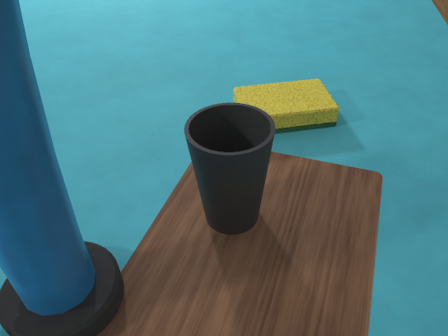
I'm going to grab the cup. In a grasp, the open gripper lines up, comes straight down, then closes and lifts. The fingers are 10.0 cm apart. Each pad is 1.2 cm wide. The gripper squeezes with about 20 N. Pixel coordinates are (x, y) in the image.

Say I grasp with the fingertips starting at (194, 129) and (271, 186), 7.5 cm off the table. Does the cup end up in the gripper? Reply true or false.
true
